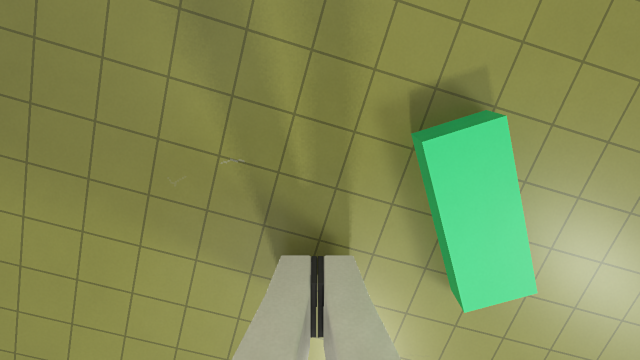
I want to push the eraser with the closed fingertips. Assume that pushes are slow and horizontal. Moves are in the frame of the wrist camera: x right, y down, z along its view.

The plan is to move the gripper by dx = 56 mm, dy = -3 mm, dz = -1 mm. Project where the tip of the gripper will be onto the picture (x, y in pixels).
(504, 270)

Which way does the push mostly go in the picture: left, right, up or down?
right

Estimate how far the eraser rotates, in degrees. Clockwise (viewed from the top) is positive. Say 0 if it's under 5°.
-45
